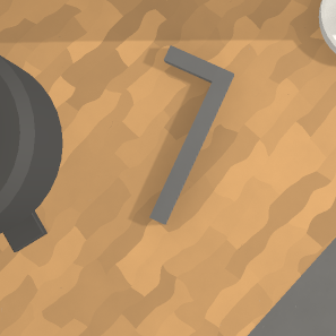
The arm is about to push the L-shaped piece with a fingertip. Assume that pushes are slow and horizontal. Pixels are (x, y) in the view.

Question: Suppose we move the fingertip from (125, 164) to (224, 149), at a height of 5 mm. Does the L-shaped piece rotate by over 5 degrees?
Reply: Yes
